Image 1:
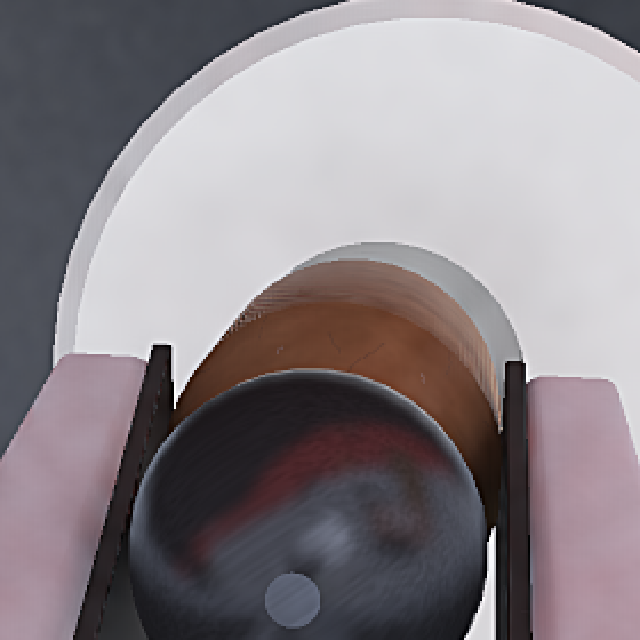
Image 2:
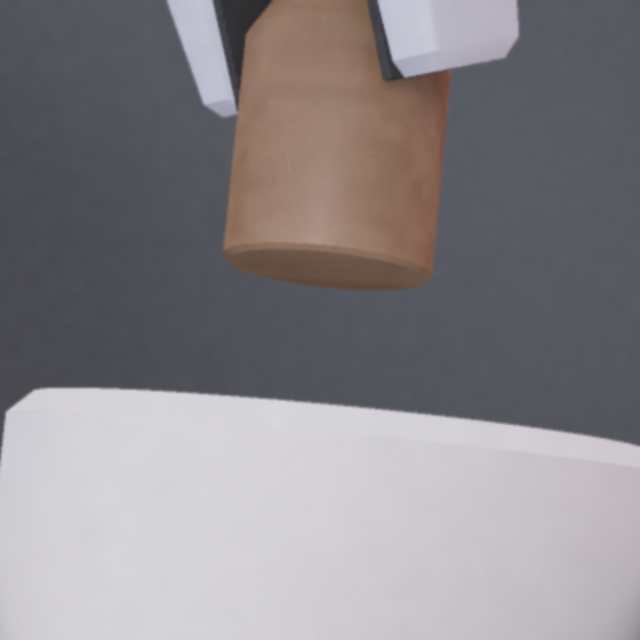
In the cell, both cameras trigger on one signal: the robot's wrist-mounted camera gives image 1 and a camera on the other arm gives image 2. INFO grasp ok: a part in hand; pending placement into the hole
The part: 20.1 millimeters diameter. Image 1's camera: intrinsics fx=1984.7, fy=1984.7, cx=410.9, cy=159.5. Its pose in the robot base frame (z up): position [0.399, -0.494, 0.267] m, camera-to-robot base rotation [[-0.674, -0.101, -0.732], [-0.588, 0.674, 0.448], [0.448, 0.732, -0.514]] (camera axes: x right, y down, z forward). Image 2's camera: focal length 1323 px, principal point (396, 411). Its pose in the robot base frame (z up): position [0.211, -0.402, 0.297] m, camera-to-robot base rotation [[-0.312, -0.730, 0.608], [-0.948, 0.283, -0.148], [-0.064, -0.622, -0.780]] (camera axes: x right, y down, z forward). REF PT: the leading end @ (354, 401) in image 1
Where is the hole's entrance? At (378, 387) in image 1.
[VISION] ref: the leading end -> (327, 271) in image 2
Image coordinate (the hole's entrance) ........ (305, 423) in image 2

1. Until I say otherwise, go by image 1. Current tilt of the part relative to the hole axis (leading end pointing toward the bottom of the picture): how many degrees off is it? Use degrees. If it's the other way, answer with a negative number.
1
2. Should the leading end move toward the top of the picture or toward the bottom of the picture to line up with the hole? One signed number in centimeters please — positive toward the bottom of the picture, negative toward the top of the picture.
0.20
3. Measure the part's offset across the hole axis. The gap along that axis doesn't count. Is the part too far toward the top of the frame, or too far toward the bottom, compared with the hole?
Too far toward the top
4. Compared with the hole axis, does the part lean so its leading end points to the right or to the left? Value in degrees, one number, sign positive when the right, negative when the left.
1
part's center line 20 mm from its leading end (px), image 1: (334, 465)
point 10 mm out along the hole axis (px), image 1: (373, 414)
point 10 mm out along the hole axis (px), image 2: (316, 317)
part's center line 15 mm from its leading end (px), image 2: (342, 118)
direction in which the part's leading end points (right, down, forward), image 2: [-0.09, 0.99, -0.08]
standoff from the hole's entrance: 1.48 cm
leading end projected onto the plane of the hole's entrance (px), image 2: (312, 424)
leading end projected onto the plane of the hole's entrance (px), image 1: (363, 362)
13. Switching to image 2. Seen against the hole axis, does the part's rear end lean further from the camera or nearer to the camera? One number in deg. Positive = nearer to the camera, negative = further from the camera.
-1
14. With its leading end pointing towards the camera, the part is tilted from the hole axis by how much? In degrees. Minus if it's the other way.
1
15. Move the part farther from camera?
No
